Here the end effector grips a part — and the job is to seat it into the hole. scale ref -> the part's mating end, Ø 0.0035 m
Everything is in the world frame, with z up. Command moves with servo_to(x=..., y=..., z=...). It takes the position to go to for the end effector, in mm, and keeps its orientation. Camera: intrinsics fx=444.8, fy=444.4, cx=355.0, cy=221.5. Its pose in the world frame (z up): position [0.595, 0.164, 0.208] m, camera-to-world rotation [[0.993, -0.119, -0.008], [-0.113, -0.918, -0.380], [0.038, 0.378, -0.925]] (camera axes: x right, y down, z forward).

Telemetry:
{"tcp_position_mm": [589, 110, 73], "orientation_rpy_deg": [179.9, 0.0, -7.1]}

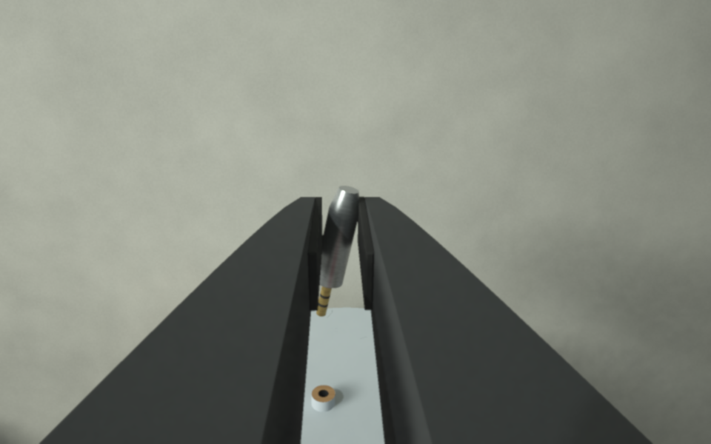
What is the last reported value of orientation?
[179.9, 0.0, -7.1]
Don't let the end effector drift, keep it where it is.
servo_to(x=589, y=110, z=73)
